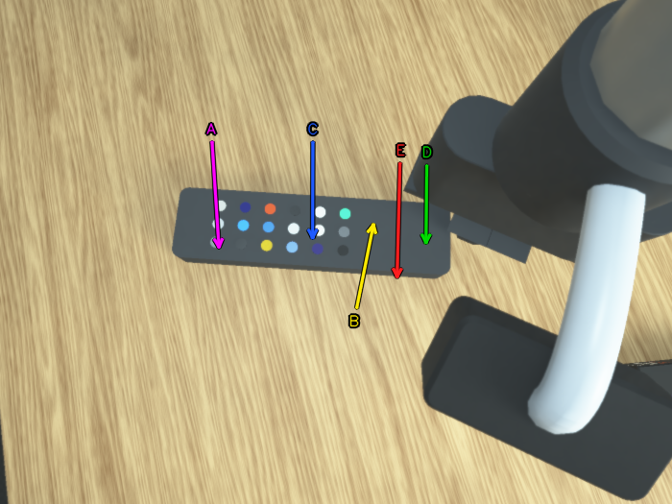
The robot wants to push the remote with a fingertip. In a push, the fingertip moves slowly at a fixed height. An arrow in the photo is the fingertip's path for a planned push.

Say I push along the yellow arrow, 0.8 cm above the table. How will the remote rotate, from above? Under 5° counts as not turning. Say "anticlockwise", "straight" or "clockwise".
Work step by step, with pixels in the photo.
The push goes from [356, 307] to [373, 224].
In the photo, it goes mostly up.
The center of mass is at [312, 233].
The push's line passes right of the center of mass.
Pushing up, right of the center of mass, turns it counterclockwise.
Answer: anticlockwise
